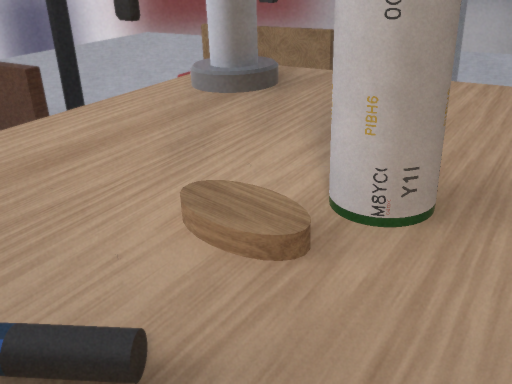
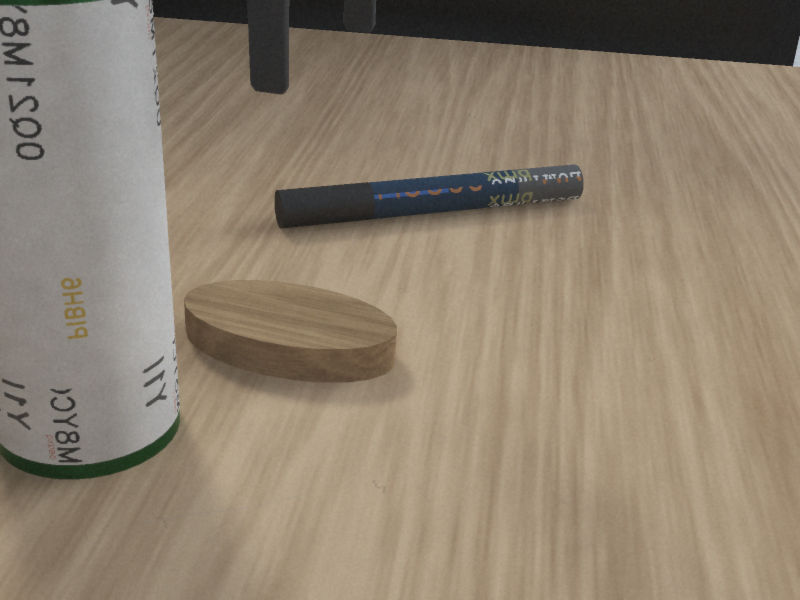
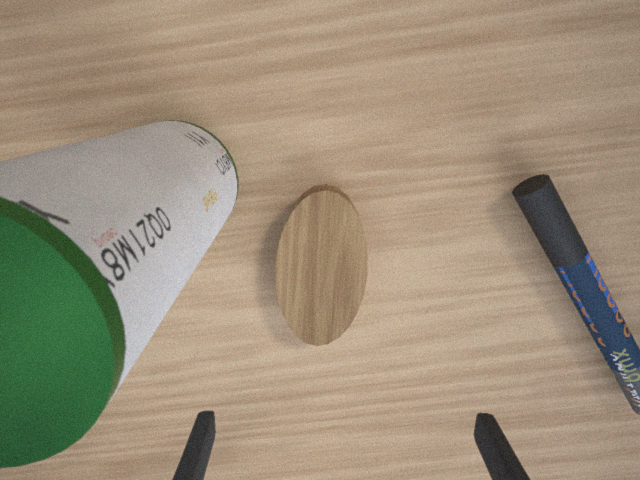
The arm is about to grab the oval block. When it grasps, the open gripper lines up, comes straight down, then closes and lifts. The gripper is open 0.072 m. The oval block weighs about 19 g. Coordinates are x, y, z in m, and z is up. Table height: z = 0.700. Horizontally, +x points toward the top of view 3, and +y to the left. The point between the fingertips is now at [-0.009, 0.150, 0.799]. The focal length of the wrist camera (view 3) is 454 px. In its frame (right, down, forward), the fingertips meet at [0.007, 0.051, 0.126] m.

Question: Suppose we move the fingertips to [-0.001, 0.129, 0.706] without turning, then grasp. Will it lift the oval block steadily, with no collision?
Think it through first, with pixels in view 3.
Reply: Open fingertips: [299, 267] and [454, 269]
Their height above the table: 0.006 m
Way in: a finger hits the oval block at [299, 265].
Answer: No.

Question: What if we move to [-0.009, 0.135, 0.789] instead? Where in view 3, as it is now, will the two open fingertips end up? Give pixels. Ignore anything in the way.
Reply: [270, 399] and [512, 401]

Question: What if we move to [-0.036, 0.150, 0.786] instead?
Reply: [230, 462] and [452, 463]

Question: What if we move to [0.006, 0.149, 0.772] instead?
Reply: [232, 325] and [454, 328]
